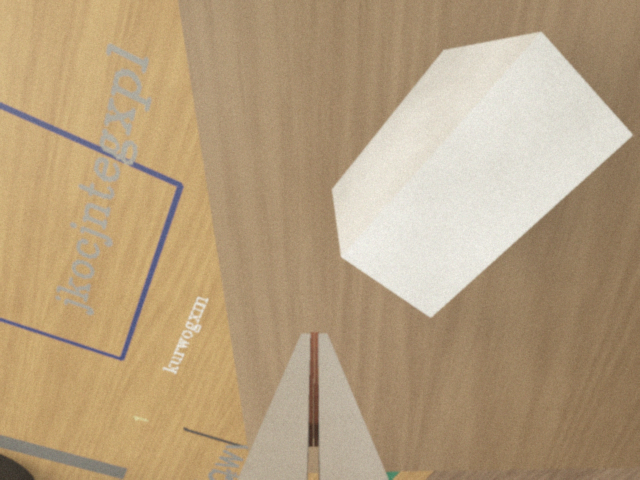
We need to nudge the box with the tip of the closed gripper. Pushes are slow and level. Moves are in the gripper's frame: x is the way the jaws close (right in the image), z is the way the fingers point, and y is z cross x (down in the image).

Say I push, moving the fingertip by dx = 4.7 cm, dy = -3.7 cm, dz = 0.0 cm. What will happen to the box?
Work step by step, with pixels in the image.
The push goes from (314, 342) to (443, 262).
In the image, it goes mostly right.
The center of mass is at (437, 170). Projected to the push's height, it's at (466, 192).
The push's line passes below the center of mass.
Pushing right, below the center of mass, turns it counterclockwise.
Answer: It slides, and turns counterclockwise by about 15° (seen from above).

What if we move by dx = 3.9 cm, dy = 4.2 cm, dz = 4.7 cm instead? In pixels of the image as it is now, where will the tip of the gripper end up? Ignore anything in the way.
(381, 341)

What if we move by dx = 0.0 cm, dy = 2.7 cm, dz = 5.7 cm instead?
(314, 310)

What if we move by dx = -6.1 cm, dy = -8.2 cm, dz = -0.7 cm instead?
(101, 132)

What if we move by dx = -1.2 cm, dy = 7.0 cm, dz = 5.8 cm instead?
(296, 363)

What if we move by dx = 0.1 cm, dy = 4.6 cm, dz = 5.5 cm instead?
(316, 337)

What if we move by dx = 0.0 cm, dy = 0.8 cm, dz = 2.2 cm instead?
(314, 322)

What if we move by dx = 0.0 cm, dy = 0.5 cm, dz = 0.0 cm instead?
(314, 352)

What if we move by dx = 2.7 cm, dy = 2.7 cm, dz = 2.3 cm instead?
(368, 352)
